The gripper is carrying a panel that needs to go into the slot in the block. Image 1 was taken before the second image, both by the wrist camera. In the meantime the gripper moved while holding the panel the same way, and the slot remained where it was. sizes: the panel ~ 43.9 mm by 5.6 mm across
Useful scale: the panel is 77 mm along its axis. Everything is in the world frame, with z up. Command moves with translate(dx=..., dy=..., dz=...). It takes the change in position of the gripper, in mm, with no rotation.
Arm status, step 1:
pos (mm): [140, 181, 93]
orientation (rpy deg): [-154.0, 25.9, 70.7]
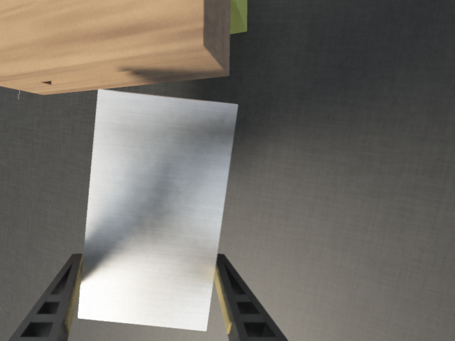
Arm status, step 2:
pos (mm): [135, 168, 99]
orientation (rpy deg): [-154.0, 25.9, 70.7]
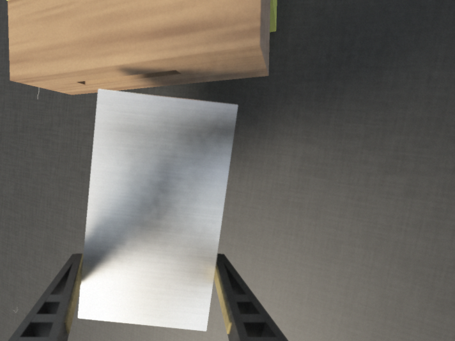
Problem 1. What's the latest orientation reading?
[-154.0, 25.9, 70.7]

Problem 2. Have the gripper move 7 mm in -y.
translate(dx=0, dy=-7, dz=0)
